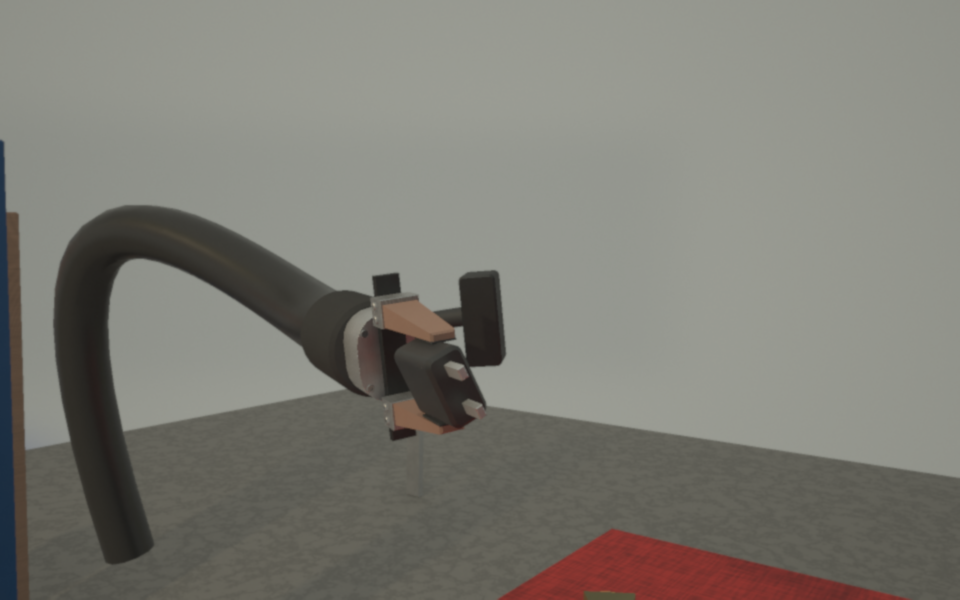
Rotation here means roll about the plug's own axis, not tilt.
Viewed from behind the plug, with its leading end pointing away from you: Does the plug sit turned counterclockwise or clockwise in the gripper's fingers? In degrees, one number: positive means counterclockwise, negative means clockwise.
-19
